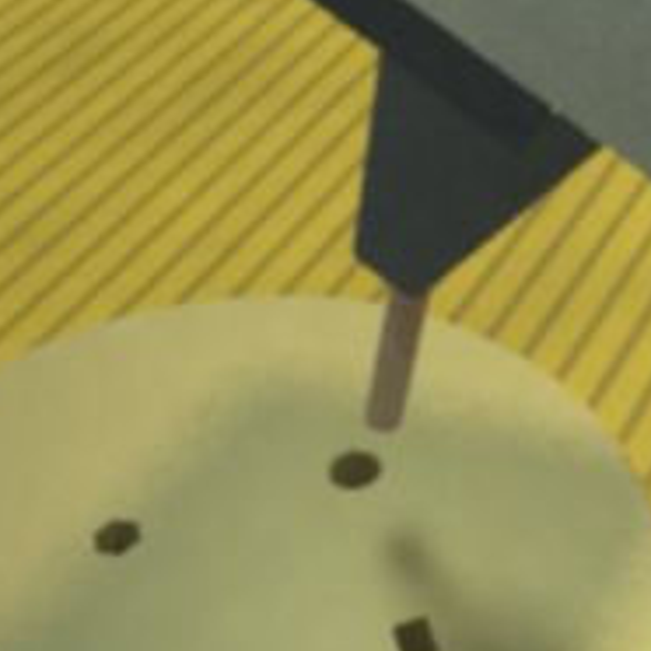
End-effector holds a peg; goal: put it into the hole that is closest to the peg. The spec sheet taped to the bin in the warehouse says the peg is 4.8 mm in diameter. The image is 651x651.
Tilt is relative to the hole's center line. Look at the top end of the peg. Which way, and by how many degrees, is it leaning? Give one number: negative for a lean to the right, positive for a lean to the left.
-13°
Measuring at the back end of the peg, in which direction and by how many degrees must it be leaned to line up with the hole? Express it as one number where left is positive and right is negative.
+13°
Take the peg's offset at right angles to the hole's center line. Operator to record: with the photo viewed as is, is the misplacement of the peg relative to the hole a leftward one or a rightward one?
Rightward
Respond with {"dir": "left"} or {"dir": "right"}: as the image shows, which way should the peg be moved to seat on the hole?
{"dir": "left"}
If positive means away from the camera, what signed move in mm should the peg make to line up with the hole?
+4 mm
